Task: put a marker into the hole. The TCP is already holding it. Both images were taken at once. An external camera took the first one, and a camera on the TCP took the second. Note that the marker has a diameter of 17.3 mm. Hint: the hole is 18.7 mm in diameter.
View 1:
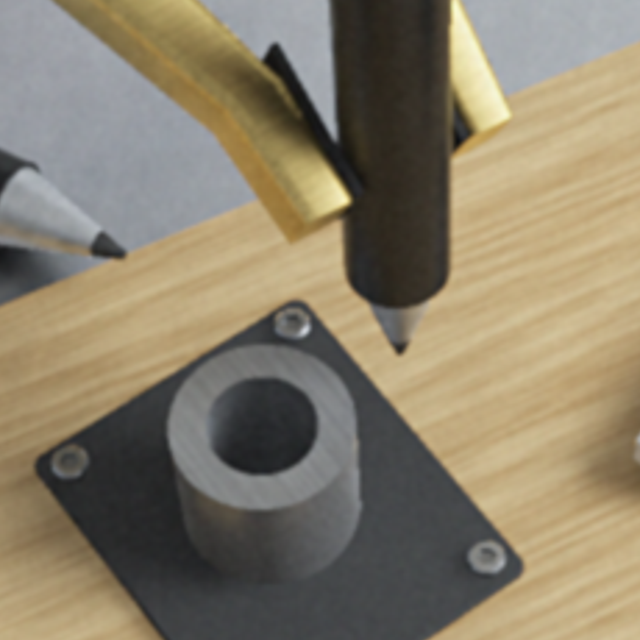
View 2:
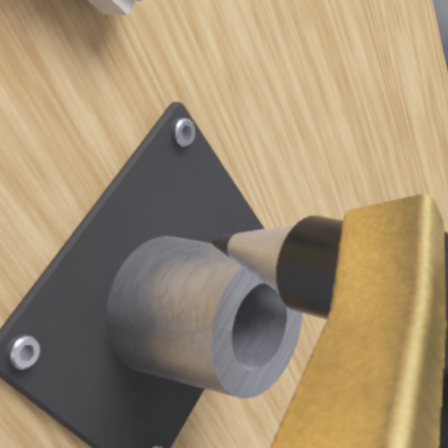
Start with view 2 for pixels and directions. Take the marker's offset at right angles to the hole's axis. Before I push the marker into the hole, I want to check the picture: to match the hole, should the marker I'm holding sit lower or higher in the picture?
lower

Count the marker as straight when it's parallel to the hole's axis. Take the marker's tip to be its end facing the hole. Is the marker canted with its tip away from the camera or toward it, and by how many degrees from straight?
Tip away from the camera, 4.6°

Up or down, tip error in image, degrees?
Up 2.7°

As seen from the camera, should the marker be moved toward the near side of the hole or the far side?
far

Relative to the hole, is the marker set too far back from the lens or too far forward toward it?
Too far forward toward the lens, 21.7 mm.
